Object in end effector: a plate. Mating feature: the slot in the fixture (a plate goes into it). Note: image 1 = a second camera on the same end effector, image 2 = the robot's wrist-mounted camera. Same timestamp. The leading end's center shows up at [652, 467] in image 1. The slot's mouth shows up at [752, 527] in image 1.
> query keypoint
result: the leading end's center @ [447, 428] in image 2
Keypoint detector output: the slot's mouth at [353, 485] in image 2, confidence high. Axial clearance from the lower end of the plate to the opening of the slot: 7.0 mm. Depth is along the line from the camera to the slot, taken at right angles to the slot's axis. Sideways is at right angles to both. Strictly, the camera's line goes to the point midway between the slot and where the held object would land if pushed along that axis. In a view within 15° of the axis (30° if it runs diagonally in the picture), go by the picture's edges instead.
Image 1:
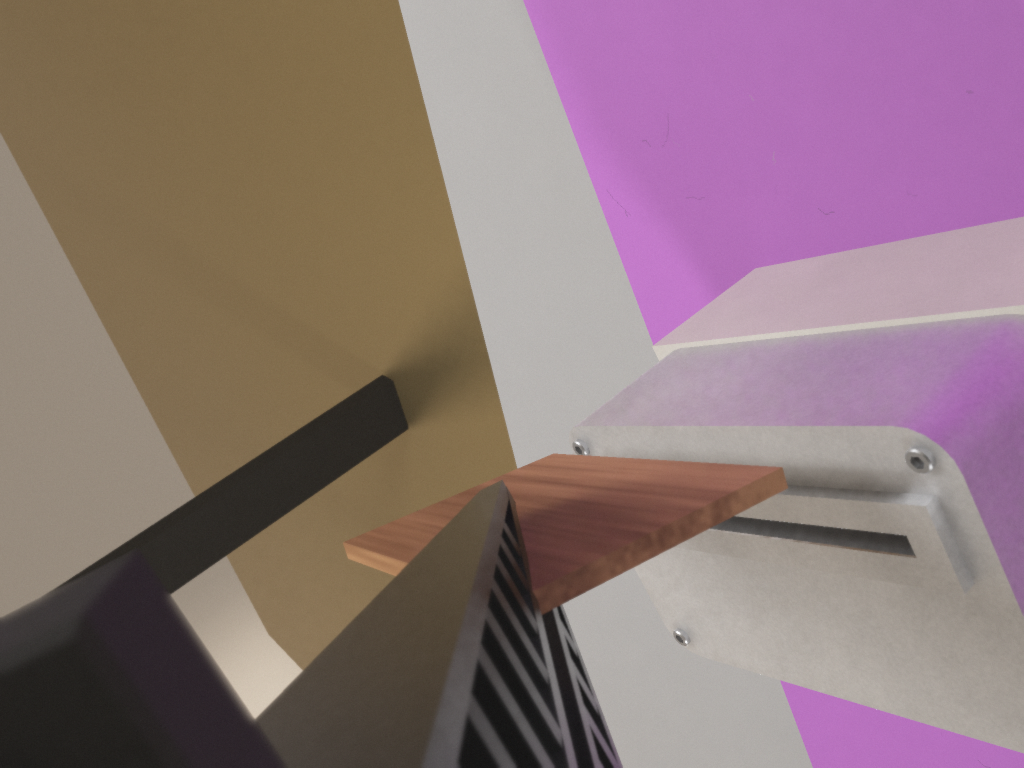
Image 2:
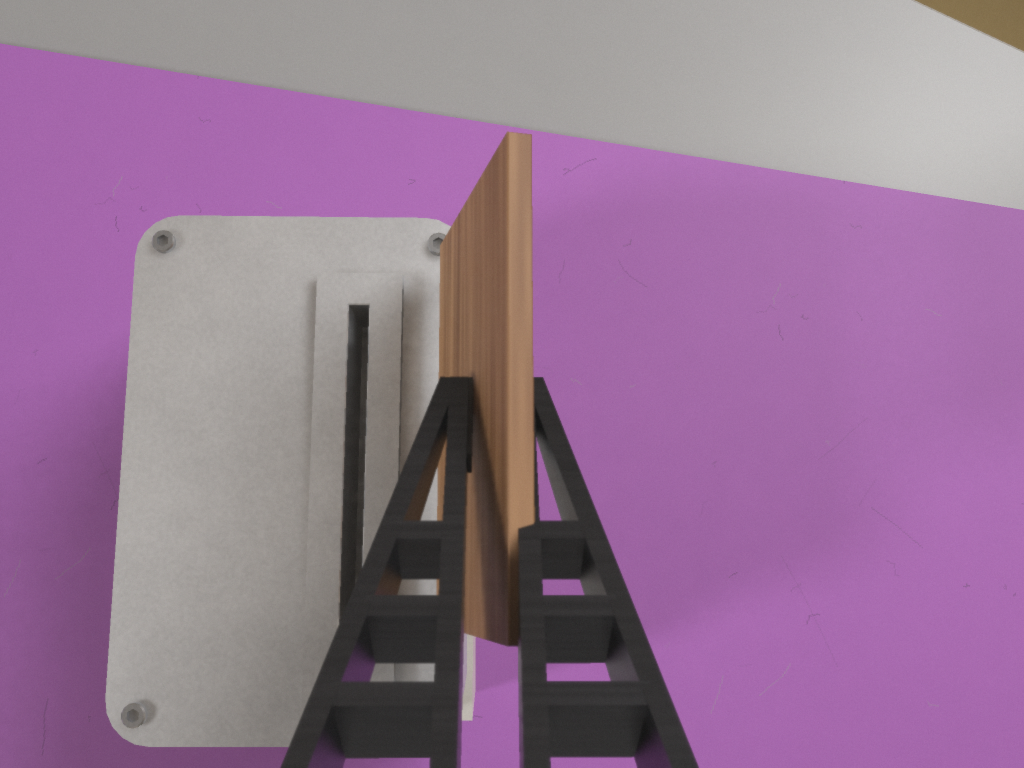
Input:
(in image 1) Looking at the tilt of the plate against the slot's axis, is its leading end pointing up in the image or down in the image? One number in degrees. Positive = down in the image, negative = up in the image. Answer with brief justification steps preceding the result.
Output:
Leading end at [652, 467]
20 mm back along its center line: [565, 507]
If it were straight, that would be at [577, 531]
The difference has a component of 24.6 px up in the image
At about 5.74 px/mm, that's 24.6 / 5.74 = 4.3 mm
Its tail end leans asin(4.3 / 20) = 12° that way, so its leading end points down in the image
So: +12
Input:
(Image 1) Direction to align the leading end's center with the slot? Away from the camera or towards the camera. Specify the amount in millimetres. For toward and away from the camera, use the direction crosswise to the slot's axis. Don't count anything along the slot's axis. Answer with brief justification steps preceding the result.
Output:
Leading end at [652, 467], slot at [752, 527]
Gap along the axis ≈ 7.0 mm
Pushed straight in, it lands at [677, 447]
Its miss has a component of 0.7 px away from the camera
Scale that way ≈ 2.86 px/mm
Offset = 0.7 / 2.86 = 0.2 mm
So: 0.2 mm towards
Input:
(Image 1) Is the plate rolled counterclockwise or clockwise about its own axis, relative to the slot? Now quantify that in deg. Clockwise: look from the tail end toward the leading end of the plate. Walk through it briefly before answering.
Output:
Across its leading end, its midline runs from [650, 458] to [655, 476]
Matched to the slot, that would run from [650, 458] to [655, 476]
So it's rolled about 0°
So: 0°
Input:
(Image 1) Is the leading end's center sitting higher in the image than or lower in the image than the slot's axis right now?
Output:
Higher
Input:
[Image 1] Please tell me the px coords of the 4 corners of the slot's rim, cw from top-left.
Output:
[634, 505], [905, 536], [914, 556], [641, 520]
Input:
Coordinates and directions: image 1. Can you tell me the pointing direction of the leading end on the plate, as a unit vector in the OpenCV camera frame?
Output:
[0.83, -0.31, 0.47]
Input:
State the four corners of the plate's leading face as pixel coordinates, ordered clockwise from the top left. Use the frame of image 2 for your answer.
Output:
[439, 245], [458, 247], [455, 624], [435, 624]
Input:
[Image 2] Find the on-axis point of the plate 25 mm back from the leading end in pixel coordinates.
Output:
[478, 406]
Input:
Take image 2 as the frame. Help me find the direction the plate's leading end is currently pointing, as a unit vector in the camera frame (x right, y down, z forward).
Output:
[-0.25, 0.18, 0.95]
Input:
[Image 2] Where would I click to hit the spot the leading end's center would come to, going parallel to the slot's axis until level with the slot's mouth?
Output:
[449, 433]
